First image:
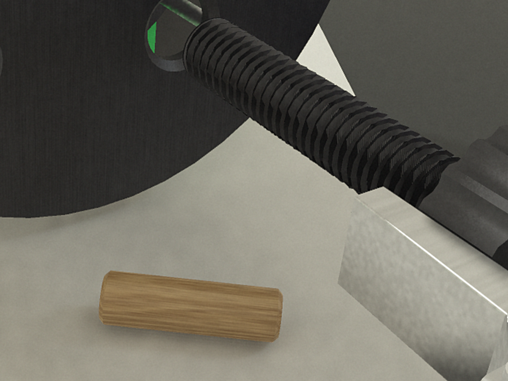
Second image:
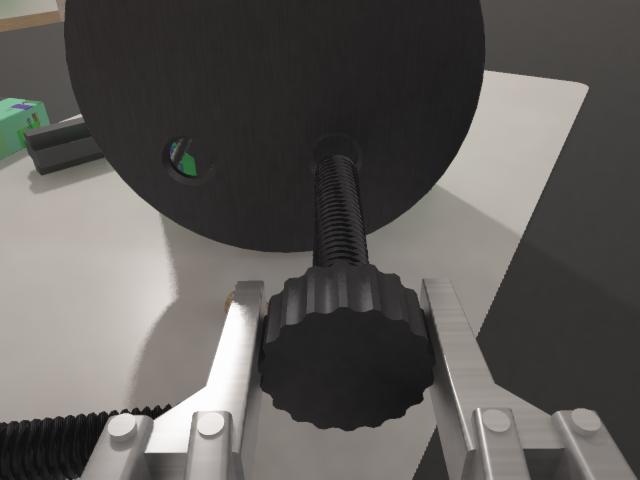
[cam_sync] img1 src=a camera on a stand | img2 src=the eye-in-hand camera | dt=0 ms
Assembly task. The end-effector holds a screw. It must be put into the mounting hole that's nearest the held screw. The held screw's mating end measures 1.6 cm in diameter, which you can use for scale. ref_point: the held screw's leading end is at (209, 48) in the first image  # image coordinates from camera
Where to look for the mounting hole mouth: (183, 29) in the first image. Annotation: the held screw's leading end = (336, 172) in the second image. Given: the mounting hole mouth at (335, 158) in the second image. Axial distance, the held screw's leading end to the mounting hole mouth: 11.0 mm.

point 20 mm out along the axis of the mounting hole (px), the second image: (336, 182)
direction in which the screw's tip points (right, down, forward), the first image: [-0.60, -0.47, 0.65]
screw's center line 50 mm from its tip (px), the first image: (354, 142)
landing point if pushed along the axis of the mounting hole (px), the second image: (335, 160)
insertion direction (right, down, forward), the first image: [-0.60, -0.47, 0.65]
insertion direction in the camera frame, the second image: [0.00, -0.55, 0.83]
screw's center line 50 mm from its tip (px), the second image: (340, 249)
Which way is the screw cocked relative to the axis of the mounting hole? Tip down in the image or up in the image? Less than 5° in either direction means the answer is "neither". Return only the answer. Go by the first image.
neither
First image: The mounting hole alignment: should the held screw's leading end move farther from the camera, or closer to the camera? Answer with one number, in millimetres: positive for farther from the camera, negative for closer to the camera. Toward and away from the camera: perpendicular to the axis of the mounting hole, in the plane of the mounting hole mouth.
-0.3
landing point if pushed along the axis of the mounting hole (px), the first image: (183, 31)
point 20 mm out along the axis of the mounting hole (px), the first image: (232, 61)
